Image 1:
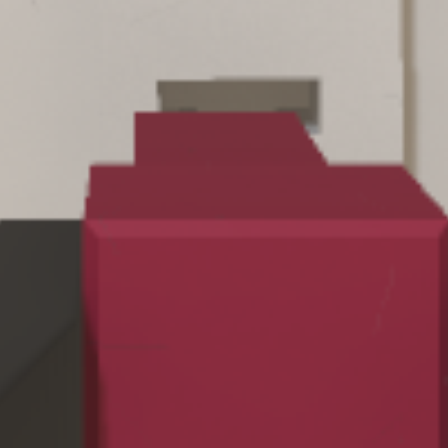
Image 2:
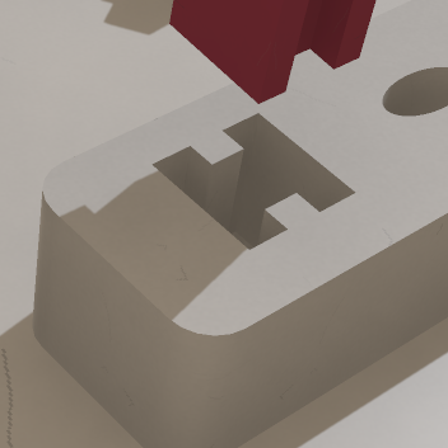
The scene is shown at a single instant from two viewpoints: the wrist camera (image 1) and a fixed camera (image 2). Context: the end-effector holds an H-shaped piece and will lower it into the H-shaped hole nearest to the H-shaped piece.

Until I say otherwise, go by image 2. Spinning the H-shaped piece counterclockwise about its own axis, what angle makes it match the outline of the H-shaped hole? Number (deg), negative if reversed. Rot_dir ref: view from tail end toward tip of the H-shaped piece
1

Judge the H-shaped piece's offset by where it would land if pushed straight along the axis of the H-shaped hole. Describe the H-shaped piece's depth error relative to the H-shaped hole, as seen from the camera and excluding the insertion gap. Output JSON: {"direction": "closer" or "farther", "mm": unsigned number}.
{"direction": "farther", "mm": 2.4}

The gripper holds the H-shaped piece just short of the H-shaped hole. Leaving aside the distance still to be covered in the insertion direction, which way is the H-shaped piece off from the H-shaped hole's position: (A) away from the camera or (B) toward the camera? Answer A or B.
A

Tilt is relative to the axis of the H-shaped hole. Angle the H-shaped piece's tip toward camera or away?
toward

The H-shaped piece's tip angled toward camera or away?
away

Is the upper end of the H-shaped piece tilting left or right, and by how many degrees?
Right, 2 degrees
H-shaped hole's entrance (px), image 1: (239, 160)
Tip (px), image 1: (214, 190)
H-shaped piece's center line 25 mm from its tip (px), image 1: (227, 242)
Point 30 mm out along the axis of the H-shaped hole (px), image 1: (245, 210)
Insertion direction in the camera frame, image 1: [0.05, 0.00, 1.00]
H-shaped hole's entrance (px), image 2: (254, 178)
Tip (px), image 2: (264, 40)
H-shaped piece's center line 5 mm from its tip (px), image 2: (271, 10)
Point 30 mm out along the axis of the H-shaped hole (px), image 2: (289, 1)
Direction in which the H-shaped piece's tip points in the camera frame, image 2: [-0.16, 0.64, 0.75]
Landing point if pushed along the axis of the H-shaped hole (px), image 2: (241, 164)
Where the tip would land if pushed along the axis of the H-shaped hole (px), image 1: (214, 156)
